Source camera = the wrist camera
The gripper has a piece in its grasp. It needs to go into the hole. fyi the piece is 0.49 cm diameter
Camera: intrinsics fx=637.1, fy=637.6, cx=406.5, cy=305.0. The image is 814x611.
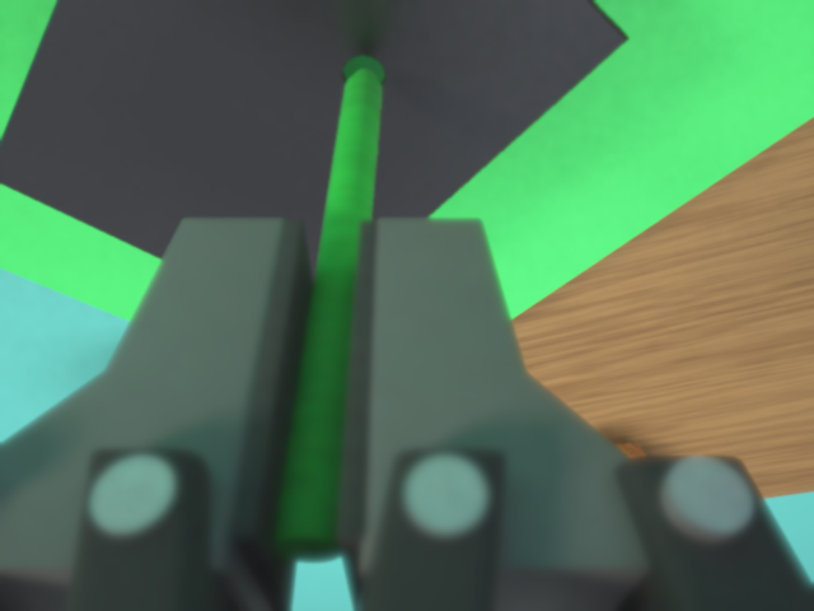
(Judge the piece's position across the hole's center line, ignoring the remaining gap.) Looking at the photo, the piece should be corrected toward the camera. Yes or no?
No
